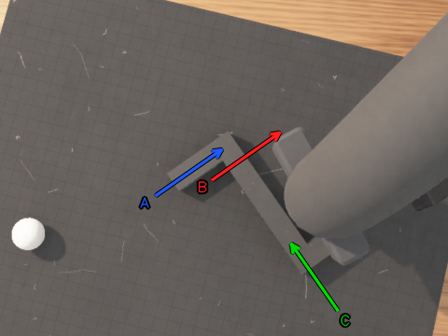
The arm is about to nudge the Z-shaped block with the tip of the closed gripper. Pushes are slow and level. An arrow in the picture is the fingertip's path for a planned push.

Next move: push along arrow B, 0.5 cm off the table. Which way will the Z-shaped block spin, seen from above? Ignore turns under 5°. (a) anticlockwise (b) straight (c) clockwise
c
